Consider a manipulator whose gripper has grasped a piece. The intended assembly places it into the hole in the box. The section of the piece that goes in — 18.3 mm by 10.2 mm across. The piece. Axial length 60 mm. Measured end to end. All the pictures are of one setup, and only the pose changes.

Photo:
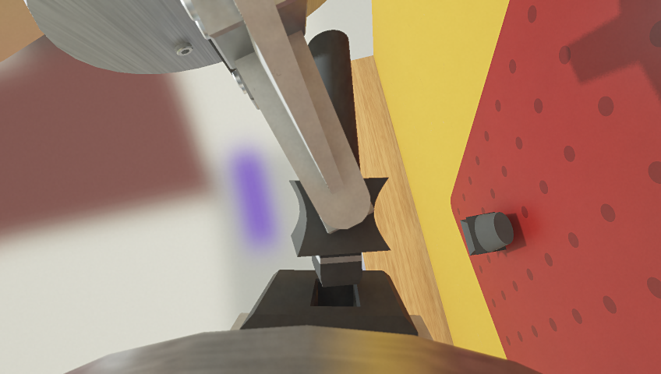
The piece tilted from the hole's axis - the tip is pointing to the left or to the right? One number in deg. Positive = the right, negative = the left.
2
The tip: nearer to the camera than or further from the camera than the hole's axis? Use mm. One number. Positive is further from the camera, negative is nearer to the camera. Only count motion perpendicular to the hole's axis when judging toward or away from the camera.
0.0
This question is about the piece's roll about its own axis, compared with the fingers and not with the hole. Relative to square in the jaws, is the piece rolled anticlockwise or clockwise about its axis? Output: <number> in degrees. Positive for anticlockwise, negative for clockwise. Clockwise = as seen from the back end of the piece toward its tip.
4
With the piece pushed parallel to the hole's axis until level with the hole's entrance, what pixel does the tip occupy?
(335,291)

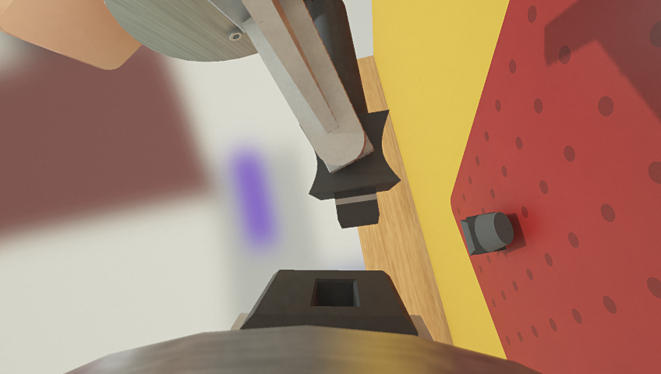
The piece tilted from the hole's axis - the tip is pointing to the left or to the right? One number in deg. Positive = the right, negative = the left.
8
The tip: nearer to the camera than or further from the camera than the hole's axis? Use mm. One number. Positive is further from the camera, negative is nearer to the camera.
1.8
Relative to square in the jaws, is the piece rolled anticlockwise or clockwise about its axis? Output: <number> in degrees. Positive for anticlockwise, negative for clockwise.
10
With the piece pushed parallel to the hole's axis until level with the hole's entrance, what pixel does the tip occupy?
(359,289)
